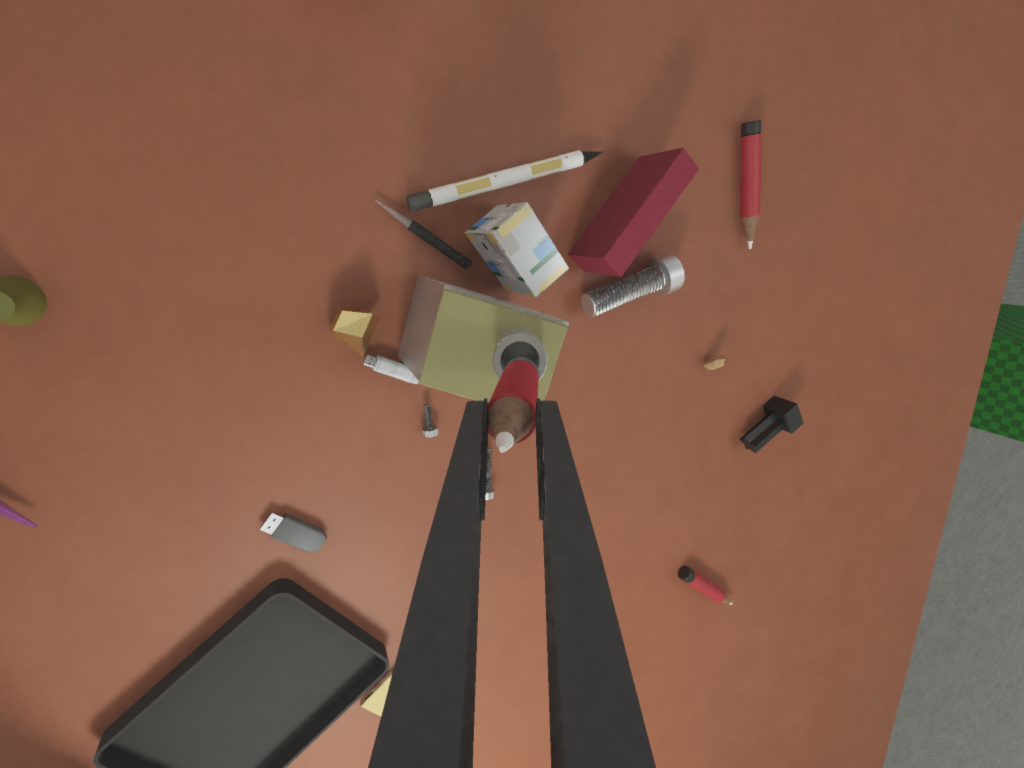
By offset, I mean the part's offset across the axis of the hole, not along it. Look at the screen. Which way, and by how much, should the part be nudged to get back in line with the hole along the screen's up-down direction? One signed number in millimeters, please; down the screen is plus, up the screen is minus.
-3.4 mm
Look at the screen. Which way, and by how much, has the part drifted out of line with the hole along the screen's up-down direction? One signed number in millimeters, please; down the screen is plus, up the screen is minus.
+3.4 mm
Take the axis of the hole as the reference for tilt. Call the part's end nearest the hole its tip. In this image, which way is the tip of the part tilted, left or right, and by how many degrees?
Right, 4 degrees
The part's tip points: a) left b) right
b
